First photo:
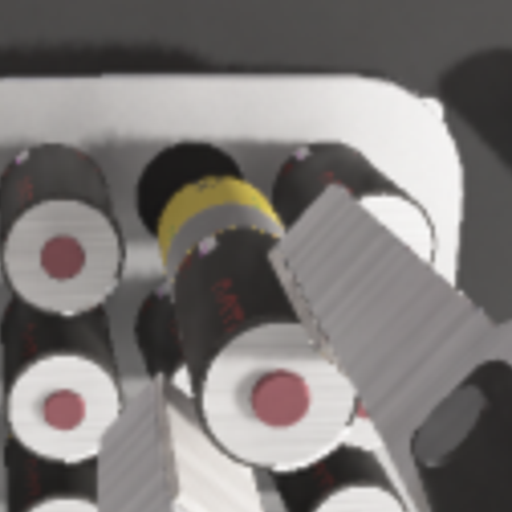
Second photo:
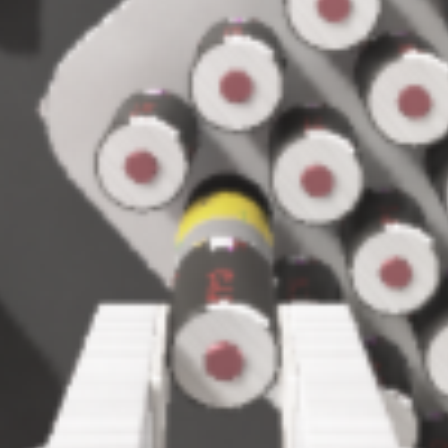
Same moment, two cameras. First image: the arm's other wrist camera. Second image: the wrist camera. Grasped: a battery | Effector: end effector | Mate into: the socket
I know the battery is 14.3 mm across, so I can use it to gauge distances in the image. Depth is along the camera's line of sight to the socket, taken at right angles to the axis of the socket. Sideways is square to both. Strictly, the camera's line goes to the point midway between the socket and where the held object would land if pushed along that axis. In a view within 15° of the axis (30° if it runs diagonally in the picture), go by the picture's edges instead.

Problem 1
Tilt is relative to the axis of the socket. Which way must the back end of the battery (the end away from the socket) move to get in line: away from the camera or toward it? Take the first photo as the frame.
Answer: Away from the camera
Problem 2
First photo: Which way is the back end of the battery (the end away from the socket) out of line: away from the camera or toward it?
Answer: Toward it
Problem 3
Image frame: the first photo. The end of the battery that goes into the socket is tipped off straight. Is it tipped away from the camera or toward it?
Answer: away
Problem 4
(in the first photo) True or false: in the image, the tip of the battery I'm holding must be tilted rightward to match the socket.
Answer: False
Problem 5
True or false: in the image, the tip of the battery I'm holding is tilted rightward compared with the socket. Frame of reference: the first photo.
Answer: True
